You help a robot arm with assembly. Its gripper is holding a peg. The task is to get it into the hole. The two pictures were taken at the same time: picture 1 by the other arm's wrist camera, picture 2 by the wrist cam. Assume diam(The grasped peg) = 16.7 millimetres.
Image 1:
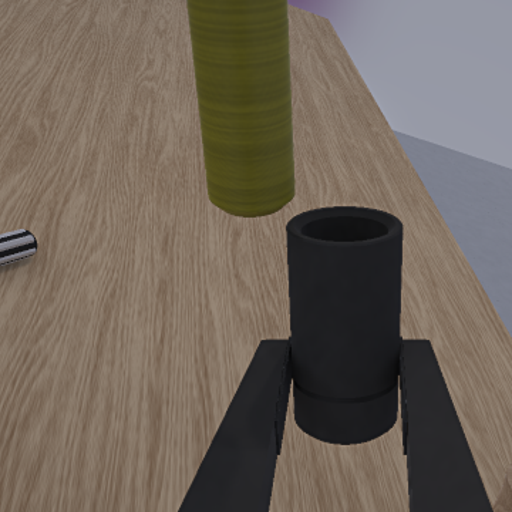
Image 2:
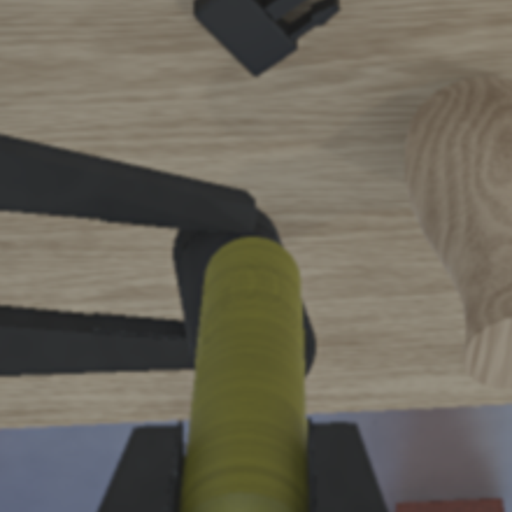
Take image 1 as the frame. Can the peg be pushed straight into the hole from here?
Not yet. Tilt the peg's rear end 8° away from the viewer, pivoting on its tip. Shift the peg 1.80 cm to the right and 0.16 cm away from the viewer. Then guide it straight in.

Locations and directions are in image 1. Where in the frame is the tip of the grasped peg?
(252, 202)

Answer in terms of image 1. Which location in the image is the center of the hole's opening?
(344, 223)

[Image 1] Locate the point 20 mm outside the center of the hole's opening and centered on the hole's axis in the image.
(343, 123)

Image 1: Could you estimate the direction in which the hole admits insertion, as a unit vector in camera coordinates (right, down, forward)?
[0.00, 0.89, 0.46]

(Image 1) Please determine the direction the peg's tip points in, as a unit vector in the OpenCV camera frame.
[-0.01, 0.81, 0.59]

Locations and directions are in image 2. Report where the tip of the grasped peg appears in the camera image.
(253, 277)

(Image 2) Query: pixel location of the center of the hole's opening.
(254, 352)

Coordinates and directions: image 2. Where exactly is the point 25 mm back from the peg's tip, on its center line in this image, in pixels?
(250, 344)

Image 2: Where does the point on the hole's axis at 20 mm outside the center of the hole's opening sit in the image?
(269, 408)

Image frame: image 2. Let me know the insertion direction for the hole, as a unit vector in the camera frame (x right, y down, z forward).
[-0.12, -0.52, 0.84]

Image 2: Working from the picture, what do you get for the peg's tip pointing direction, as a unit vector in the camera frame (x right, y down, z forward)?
[0.02, -0.52, 0.85]

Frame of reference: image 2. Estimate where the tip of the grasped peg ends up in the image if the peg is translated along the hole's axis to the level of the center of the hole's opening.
(249, 264)

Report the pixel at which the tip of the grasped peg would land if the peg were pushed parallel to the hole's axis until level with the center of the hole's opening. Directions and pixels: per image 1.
(254, 228)
